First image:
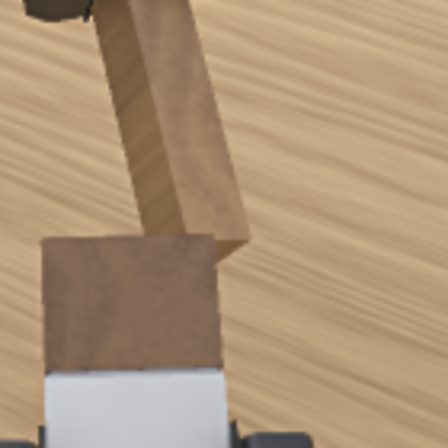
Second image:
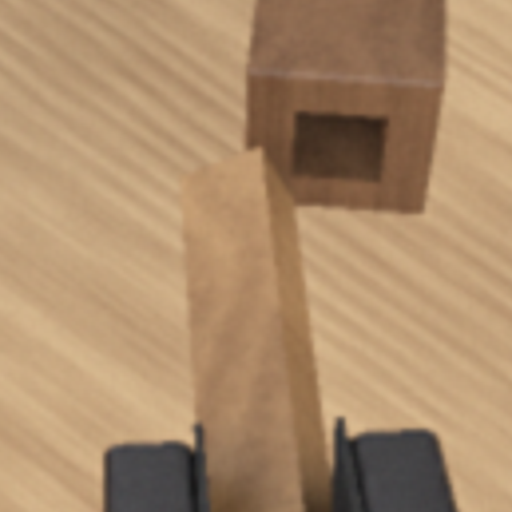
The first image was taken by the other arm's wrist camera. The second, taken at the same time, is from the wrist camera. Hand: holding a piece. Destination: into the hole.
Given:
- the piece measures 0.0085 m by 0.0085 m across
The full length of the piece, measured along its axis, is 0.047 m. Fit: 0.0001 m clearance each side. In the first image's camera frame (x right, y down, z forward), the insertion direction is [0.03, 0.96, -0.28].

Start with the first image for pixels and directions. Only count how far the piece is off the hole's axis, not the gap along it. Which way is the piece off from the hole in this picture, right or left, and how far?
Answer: Right, 9 mm
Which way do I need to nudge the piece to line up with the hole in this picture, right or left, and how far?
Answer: Left, 9 mm
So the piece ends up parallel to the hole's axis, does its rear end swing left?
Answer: no
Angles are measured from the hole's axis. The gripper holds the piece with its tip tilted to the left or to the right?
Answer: The tip is tilted to the right.
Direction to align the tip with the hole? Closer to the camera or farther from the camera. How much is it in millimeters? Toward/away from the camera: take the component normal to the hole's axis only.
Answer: closer, 5 mm
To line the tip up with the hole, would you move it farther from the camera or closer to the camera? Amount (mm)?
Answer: closer, 5 mm
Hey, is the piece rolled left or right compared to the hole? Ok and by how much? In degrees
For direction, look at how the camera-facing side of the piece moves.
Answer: right, 24°
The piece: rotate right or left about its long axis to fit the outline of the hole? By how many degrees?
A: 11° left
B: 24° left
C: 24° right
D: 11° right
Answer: B
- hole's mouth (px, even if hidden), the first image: x=122, y=262
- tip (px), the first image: x=201, y=254
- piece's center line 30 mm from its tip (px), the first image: x=144, y=24
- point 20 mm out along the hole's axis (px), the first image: x=114, y=96
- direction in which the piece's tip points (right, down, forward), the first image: [0.20, 0.94, -0.27]
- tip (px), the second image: x=237, y=188
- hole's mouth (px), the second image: x=338, y=147
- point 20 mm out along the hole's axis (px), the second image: x=325, y=313
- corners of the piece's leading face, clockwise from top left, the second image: x=179, y=176, x=260, y=146, x=294, y=200, x=215, y=228
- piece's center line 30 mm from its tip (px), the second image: x=263, y=449
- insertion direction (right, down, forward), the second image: [0.13, -0.78, 0.61]
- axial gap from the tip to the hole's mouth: 2 mm
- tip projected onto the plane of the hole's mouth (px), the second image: x=239, y=172
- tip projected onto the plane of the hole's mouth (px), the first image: x=202, y=272
